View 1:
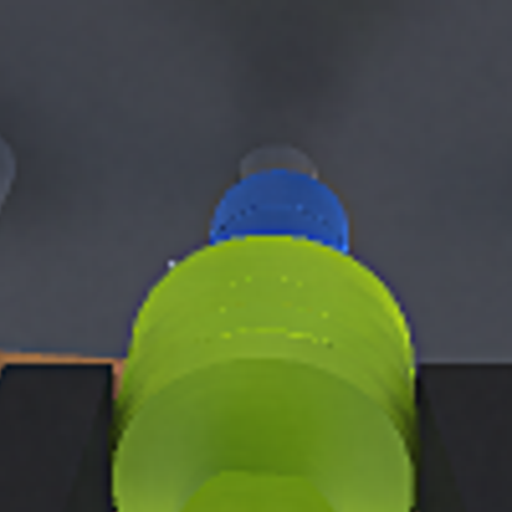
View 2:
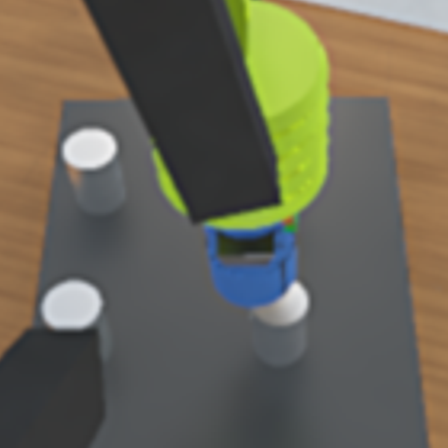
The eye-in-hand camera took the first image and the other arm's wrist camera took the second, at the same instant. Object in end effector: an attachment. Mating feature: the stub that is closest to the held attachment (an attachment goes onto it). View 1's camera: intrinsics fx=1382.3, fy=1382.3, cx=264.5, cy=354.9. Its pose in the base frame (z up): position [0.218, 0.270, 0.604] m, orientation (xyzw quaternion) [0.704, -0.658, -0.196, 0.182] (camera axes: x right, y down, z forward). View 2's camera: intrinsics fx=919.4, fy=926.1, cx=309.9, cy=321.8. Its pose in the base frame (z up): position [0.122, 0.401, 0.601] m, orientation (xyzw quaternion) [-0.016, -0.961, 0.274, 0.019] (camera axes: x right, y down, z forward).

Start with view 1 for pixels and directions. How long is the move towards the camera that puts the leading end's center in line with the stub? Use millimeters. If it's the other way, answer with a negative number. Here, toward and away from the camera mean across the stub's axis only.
-6

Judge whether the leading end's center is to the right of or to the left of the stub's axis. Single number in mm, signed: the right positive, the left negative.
1

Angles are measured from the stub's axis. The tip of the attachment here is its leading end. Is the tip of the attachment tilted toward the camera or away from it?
away

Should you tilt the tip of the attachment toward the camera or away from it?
toward
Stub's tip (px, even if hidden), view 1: (273, 235)
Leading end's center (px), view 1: (279, 233)
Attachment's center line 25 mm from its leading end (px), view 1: (274, 306)
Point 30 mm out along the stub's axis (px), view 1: (266, 326)
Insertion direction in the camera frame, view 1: [0.04, -0.51, 0.86]
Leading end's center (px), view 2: (254, 272)
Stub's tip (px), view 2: (279, 301)
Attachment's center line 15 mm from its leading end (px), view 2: (250, 236)
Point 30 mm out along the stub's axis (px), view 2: (279, 230)
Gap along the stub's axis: 12 mm
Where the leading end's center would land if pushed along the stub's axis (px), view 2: (255, 298)
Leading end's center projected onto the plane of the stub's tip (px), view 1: (281, 201)
